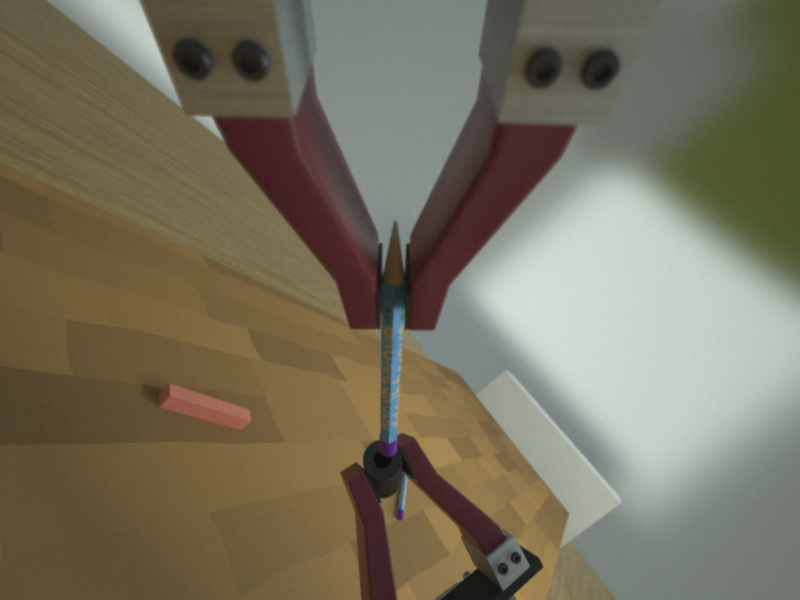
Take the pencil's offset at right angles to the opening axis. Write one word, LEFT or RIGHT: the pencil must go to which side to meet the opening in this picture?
LEFT
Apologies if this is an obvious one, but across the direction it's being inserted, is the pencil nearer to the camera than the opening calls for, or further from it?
further
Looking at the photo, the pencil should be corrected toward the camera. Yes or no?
Yes
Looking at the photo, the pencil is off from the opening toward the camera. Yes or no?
No
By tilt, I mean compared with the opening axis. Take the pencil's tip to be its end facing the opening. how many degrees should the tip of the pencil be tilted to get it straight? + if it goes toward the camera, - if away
-11°
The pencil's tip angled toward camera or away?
toward
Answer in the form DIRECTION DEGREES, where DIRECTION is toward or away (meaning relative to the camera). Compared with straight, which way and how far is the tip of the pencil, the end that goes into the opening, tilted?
toward 11
